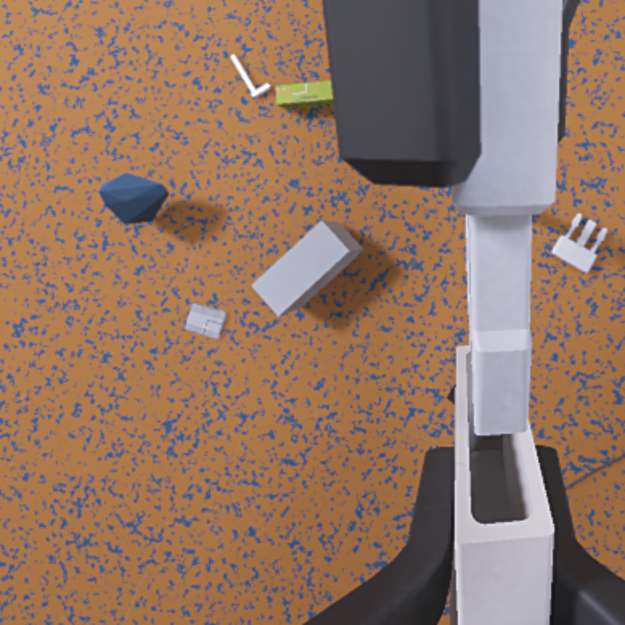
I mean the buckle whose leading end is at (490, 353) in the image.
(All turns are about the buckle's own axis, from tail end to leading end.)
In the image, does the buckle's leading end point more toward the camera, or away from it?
Away
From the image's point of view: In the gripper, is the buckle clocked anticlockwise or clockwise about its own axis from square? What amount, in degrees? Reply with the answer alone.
Anticlockwise, 24°
